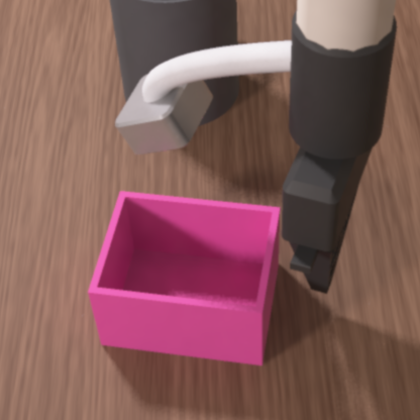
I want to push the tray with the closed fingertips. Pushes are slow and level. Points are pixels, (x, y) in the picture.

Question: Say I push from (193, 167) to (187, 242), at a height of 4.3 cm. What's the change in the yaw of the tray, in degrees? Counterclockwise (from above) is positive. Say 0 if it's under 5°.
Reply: 0
